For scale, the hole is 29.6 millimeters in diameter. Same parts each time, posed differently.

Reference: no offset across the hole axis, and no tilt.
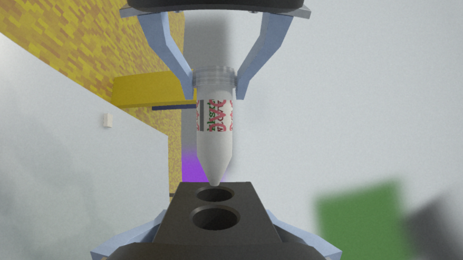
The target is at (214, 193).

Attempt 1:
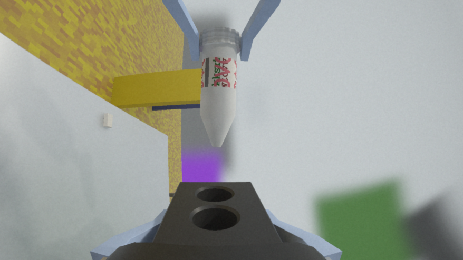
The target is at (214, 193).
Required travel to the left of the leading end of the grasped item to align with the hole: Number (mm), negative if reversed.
+1.7
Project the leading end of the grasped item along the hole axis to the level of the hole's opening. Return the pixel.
(216, 192)
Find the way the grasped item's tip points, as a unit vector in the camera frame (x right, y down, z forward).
[-0.03, 1.00, 0.07]
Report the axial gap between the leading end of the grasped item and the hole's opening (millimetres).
39.7

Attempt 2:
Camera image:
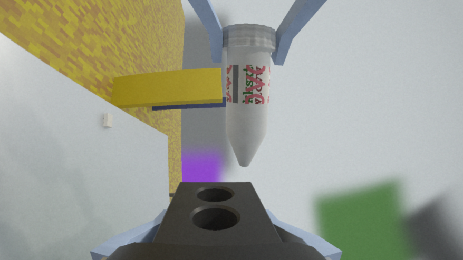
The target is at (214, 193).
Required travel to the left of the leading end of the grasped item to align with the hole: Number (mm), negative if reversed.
+22.4
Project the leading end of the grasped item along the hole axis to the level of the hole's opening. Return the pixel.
(242, 201)
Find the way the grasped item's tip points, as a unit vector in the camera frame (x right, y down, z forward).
[-0.01, 0.96, 0.27]
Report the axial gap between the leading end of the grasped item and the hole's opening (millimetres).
29.5

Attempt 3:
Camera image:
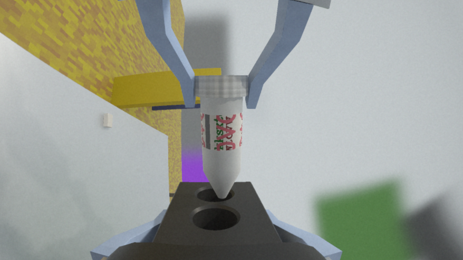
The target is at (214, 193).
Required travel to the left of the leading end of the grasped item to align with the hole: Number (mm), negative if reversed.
+6.1
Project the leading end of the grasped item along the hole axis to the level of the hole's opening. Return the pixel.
(222, 197)
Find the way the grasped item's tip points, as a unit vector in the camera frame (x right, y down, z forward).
[0.02, 0.96, 0.29]
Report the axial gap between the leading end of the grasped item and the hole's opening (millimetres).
0.8

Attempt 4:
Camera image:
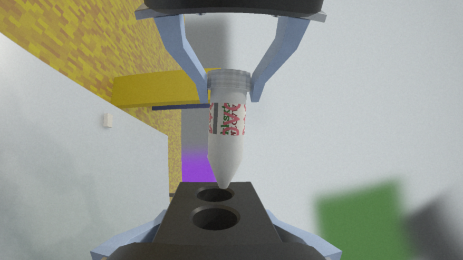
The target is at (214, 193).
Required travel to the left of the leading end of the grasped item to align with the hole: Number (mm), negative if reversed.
+7.2
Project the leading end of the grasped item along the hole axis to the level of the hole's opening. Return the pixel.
(223, 193)
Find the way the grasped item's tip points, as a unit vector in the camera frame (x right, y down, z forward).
[-0.05, 0.99, 0.11]
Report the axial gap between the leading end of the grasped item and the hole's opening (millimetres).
5.4

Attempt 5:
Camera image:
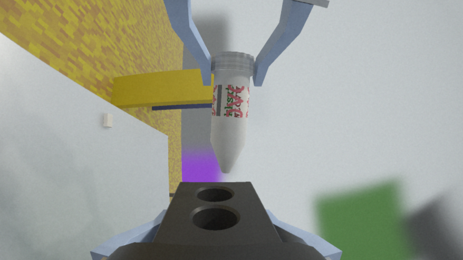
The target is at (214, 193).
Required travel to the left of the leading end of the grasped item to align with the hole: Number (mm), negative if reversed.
+9.2
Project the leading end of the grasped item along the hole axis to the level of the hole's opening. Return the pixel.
(225, 192)
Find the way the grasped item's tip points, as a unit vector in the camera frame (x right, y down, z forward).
[-0.06, 0.99, 0.12]
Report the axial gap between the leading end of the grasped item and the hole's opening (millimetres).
18.5

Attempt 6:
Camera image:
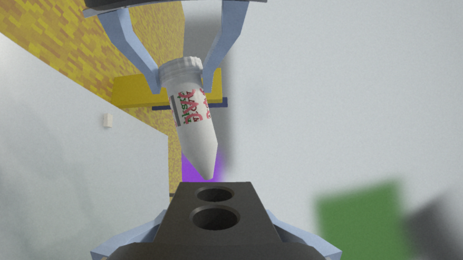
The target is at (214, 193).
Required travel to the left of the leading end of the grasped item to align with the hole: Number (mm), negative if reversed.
-4.8
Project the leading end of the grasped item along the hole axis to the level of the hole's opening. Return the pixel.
(208, 195)
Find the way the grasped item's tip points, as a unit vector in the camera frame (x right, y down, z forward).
[0.25, 0.97, 0.06]
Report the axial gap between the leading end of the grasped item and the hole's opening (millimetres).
15.1

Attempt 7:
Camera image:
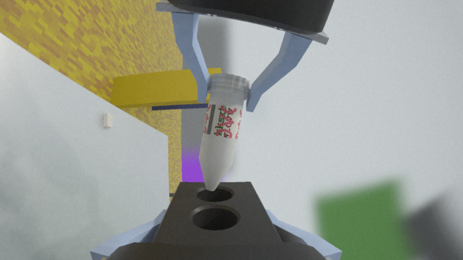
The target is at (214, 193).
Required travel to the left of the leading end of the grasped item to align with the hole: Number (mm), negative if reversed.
-3.5
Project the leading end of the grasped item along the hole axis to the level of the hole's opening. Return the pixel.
(210, 193)
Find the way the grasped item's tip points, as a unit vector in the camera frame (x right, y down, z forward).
[-0.18, 0.98, 0.01]
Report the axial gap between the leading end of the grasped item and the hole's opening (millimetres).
3.3
